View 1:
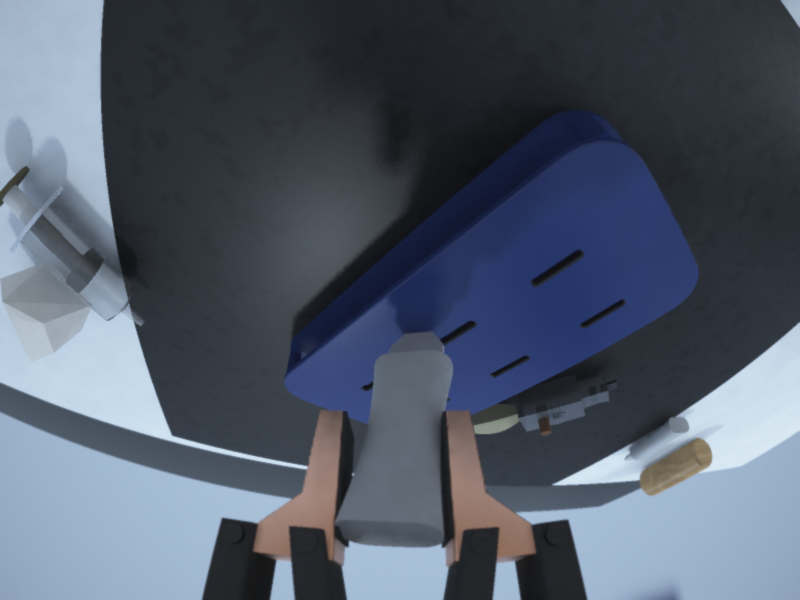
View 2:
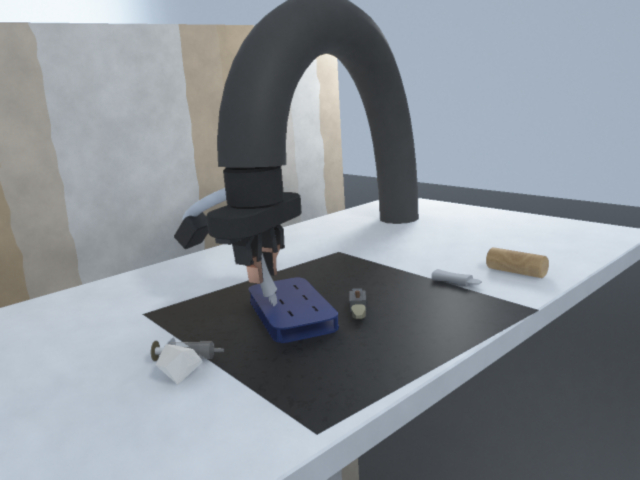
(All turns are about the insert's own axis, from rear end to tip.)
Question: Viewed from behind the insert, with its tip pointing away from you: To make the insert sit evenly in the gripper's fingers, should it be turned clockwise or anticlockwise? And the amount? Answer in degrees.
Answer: Clockwise, 11.0 degrees
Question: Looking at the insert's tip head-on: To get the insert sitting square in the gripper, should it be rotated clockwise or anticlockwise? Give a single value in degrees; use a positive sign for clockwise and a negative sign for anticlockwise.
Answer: -11.0
